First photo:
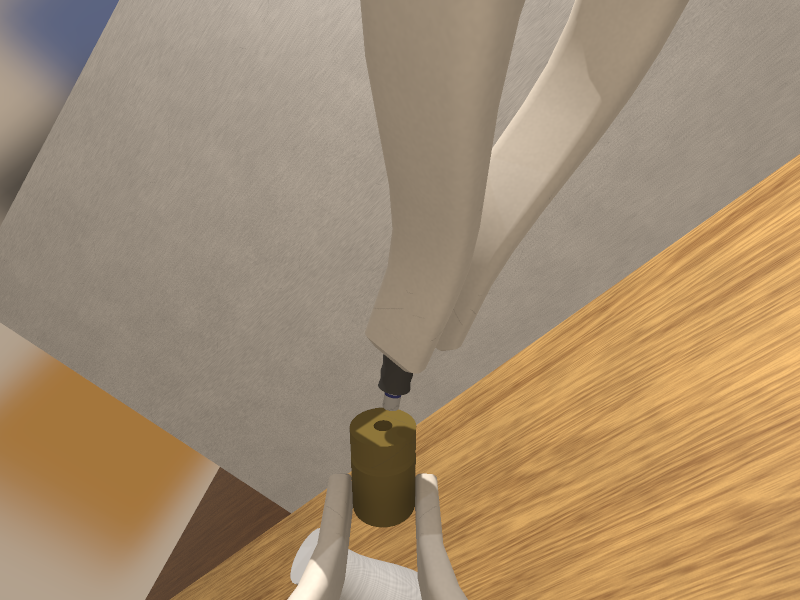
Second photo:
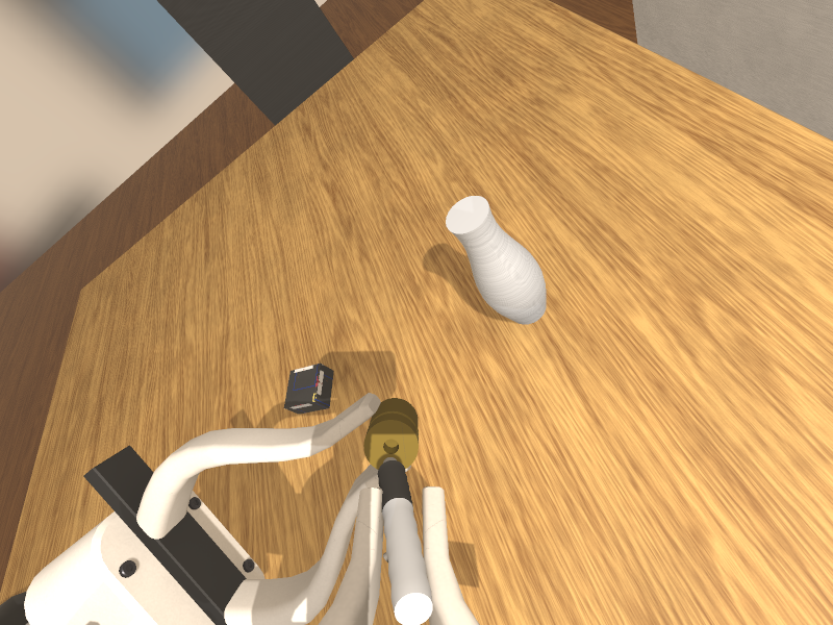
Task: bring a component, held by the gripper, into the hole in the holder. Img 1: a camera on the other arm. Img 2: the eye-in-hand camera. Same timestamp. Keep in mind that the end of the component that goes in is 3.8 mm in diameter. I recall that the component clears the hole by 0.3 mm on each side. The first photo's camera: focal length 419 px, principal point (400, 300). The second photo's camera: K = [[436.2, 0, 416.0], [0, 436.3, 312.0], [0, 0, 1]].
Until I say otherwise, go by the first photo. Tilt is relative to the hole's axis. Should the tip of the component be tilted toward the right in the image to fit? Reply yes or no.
yes
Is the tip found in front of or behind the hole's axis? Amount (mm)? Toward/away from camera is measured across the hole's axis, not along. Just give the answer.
1.4 mm in front
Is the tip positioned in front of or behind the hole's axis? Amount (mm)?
1.4 mm in front
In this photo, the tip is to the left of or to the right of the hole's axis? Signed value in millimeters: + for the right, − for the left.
1.8
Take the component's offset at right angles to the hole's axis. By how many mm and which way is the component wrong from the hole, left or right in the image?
1.8 mm right
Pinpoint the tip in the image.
(390, 406)
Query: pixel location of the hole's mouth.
(383, 425)
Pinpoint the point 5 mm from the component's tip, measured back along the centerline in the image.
(394, 387)
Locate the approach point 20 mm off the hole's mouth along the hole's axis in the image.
(381, 346)
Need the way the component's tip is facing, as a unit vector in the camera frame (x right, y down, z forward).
[-0.16, 0.95, 0.25]
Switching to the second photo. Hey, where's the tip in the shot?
(390, 463)
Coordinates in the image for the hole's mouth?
(391, 446)
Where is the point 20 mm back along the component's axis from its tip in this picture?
(397, 509)
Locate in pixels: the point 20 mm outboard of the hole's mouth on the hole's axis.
(386, 479)
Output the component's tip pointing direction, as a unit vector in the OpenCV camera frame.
[-0.14, -0.18, 0.97]
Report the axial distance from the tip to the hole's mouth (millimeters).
5.8
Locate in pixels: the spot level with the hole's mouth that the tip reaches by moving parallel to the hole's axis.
(391, 454)
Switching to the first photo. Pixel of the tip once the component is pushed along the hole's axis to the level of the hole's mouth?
(390, 429)
